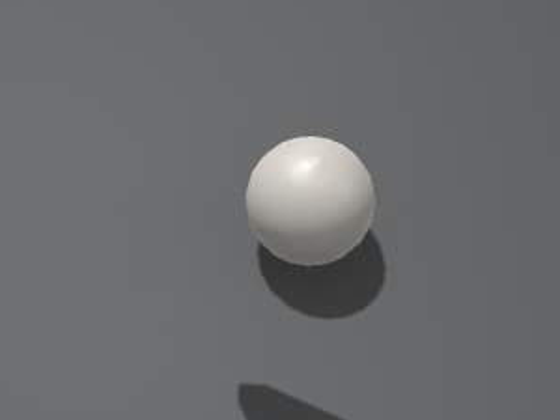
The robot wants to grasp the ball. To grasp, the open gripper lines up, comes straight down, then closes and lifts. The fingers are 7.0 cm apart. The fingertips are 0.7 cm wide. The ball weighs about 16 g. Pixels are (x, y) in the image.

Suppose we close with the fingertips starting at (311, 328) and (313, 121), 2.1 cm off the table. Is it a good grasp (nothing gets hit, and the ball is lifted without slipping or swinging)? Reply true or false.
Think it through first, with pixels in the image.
Way in: clear.
The fingers overlap it by 1.5 cm from their tips.
Width at the pads: 3.5 cm
Once gripped, the pads press on it about 10° from head-on.
Weight: about 16 g
Center of mass: (310, 201), 0.1 cm horizontally from the middle of where it's gripped
The pads can hold that.
Answer: true
